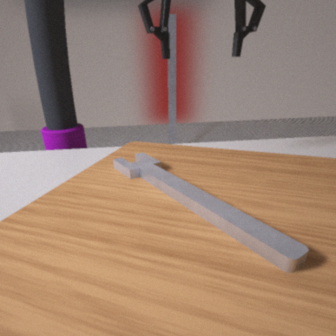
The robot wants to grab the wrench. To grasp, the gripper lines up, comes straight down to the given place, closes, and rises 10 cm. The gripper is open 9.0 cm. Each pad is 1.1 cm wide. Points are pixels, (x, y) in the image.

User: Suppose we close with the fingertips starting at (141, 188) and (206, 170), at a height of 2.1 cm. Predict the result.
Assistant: The fingers miss it, and close on air.
